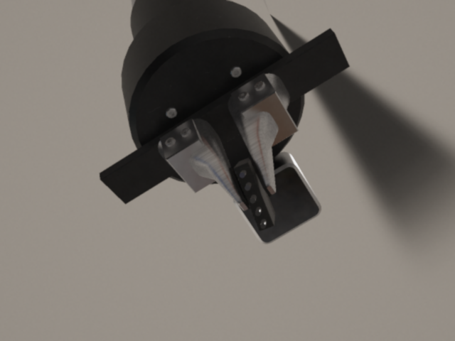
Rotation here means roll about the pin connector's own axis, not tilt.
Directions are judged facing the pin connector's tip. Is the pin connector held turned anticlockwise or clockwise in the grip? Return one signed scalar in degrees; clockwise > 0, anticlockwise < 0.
9
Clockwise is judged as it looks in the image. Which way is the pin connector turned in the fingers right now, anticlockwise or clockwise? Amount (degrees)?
clockwise, 9°
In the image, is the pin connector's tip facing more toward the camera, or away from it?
toward
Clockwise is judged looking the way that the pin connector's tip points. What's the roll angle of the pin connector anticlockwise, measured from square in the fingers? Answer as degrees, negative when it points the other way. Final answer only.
9
